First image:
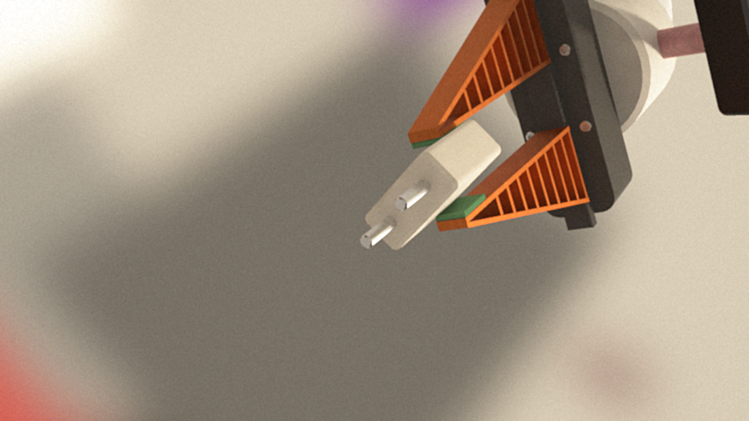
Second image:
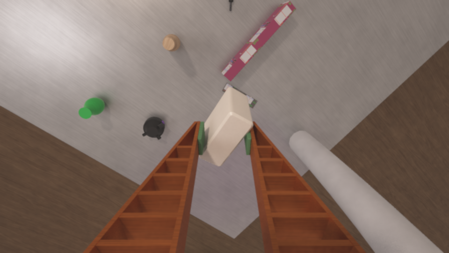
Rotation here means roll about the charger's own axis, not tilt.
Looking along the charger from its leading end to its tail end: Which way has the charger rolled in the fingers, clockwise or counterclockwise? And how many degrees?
counterclockwise, 31°
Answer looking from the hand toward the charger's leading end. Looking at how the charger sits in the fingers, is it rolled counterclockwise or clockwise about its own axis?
clockwise
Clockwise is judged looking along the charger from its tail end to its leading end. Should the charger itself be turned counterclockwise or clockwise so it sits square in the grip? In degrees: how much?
counterclockwise, 31°
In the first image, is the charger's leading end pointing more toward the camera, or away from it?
toward
